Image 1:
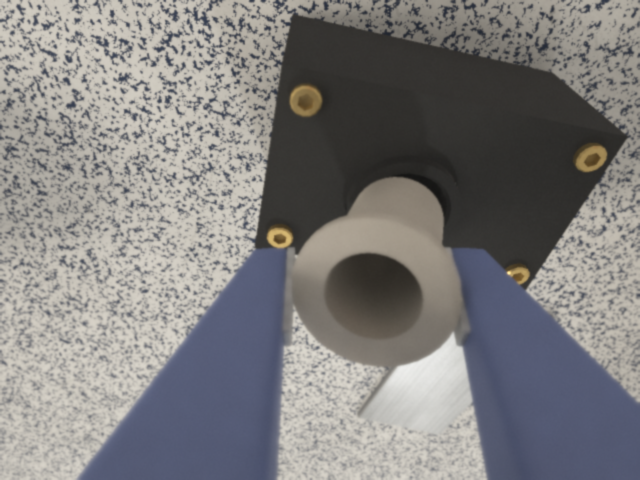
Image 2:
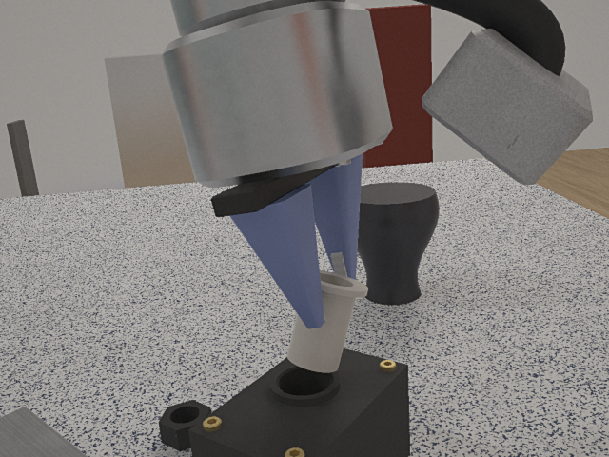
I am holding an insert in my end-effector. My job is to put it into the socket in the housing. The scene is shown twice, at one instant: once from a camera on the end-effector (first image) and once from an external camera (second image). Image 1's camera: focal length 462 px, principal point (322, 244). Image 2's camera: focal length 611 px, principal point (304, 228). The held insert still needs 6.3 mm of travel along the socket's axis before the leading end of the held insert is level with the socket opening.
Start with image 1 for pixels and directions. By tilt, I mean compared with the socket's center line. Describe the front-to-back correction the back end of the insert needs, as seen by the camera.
Leaning away from the camera
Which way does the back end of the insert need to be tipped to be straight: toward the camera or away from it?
The back end needs to be tipped away from the camera.
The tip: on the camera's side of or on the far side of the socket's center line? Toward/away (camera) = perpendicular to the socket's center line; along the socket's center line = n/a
Camera's side
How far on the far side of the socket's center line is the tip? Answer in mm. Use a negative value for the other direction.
-3
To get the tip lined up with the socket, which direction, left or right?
Right
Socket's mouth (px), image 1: (403, 213)
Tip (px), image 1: (396, 221)
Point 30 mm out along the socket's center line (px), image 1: (428, 316)
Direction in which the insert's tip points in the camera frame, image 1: [0.26, -0.41, 0.87]
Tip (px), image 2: (312, 361)
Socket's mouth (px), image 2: (304, 379)
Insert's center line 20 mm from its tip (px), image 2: (326, 307)
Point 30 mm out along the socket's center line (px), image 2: (298, 301)
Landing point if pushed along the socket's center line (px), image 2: (313, 377)
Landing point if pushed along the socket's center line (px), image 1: (392, 204)
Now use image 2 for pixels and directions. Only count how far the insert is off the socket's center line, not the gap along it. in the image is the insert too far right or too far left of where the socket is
too far right
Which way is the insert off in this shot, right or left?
It's off to the right.
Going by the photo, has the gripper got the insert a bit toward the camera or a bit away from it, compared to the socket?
A bit away from the camera, 1 mm.
